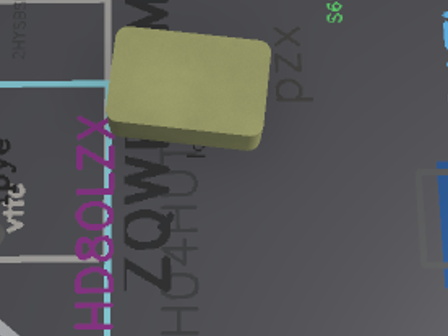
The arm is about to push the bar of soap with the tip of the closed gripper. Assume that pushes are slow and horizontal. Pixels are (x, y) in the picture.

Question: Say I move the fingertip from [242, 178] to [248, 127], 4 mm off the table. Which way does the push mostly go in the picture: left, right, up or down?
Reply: up

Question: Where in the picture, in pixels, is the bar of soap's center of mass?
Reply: [188, 89]

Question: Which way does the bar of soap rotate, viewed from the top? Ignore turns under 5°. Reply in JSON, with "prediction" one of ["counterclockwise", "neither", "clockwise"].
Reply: {"prediction": "counterclockwise"}
